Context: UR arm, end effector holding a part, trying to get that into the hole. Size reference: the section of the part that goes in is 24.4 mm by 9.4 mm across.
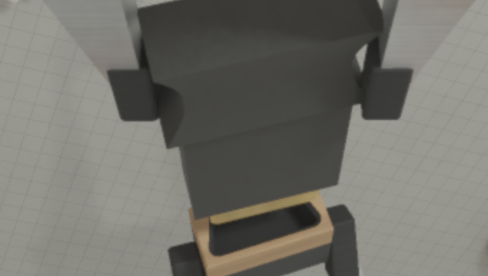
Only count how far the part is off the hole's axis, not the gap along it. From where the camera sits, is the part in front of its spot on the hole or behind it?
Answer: behind

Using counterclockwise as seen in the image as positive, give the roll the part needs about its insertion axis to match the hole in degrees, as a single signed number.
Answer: 3
